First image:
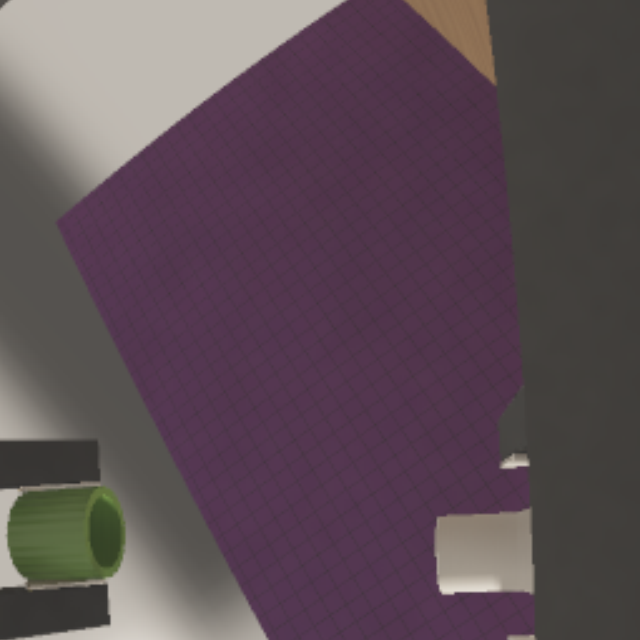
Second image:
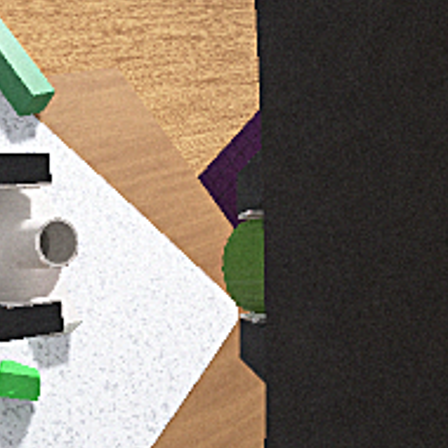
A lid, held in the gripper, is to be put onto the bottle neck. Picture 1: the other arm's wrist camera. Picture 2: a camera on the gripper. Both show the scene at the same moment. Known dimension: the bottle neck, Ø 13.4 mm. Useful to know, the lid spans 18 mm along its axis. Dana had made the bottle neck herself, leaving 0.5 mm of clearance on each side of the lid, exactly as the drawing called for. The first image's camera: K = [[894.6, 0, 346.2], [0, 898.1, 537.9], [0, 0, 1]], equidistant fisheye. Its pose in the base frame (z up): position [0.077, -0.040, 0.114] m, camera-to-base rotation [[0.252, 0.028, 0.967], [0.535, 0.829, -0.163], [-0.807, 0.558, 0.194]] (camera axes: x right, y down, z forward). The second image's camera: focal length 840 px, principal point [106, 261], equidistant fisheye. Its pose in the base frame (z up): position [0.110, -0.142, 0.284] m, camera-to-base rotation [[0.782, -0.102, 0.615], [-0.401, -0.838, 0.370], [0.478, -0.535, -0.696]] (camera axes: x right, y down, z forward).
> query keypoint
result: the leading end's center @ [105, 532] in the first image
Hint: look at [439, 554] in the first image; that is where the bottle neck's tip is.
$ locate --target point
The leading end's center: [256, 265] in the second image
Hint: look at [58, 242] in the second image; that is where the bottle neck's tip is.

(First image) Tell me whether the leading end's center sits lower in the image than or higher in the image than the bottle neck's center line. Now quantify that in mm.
6.9 mm higher
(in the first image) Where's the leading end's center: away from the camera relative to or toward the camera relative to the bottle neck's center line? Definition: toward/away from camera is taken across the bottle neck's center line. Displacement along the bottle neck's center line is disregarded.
away
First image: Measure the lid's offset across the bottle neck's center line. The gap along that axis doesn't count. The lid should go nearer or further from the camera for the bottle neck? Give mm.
Nearer, 3.4 mm.
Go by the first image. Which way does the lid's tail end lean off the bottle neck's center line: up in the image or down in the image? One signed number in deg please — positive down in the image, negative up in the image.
0
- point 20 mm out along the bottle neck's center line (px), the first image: [328, 559]
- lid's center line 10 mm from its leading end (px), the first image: [62, 534]
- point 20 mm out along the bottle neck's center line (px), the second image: [103, 239]
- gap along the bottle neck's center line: 65.6 mm
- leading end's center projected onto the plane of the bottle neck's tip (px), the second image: [71, 268]
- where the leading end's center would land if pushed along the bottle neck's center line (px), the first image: [440, 515]
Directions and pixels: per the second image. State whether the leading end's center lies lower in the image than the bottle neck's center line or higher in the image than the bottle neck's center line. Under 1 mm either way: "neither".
lower
